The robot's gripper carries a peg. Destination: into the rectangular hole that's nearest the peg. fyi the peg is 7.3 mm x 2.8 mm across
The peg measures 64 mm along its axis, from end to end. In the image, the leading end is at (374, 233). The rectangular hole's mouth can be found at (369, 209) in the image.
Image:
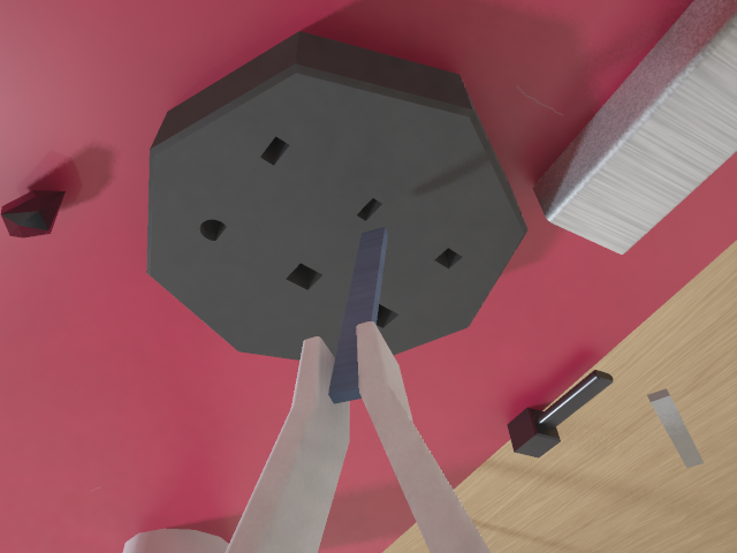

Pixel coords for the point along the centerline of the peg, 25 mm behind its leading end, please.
(366, 282)
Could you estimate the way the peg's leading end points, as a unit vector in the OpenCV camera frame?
[0.10, -0.56, 0.82]
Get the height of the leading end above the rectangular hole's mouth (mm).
11.8
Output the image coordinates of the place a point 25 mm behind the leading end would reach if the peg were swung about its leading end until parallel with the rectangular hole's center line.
(379, 294)
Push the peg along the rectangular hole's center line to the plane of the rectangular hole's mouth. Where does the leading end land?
(372, 209)
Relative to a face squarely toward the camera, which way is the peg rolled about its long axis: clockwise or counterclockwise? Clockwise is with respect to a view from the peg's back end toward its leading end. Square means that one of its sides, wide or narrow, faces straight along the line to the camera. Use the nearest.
Counterclockwise
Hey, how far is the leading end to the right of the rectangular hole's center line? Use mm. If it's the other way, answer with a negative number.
1.1
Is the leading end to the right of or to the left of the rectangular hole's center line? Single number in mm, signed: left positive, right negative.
-1.1
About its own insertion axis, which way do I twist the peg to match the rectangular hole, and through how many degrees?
Counterclockwise, through 31 degrees.
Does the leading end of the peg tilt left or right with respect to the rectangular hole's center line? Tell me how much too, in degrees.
7° right
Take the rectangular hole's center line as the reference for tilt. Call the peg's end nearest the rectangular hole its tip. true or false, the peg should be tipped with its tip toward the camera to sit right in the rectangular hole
true
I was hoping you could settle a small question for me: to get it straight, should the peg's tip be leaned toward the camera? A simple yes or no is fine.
Yes
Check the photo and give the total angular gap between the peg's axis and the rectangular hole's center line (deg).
12
